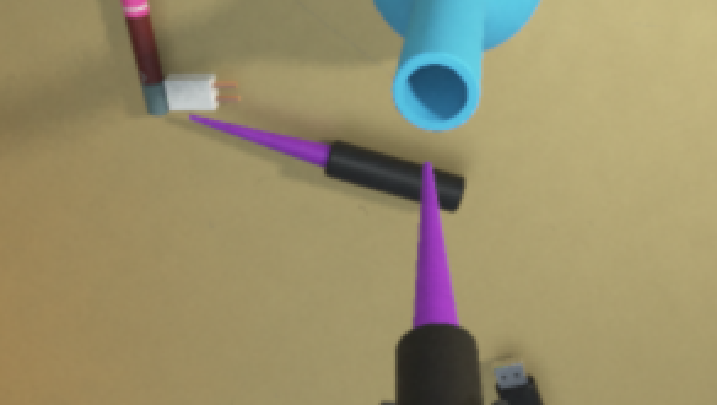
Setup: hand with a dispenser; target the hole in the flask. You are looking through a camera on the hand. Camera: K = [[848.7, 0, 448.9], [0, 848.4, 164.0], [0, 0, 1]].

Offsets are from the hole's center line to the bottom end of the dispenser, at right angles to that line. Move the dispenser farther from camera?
No
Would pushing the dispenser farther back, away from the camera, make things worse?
Yes
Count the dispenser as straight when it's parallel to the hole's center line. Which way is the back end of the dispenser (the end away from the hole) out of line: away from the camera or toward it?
Away from the camera
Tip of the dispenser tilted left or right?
Left
